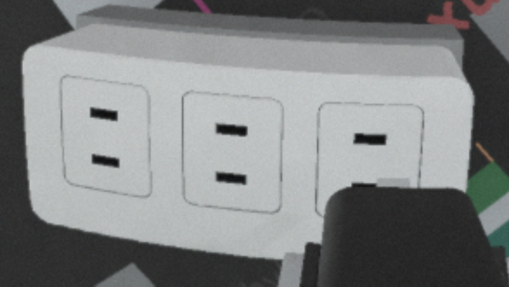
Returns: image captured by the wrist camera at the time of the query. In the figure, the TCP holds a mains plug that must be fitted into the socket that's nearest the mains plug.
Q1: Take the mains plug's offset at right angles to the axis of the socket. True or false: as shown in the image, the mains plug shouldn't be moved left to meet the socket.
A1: False
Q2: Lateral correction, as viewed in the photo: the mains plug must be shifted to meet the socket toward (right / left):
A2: Left
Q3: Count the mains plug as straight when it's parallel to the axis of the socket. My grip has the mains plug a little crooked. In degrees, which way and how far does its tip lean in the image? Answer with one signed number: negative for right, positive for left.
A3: 2°
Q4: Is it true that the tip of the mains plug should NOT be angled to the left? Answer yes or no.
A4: yes
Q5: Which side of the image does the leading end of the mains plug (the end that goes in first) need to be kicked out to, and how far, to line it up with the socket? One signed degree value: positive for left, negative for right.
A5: -2°
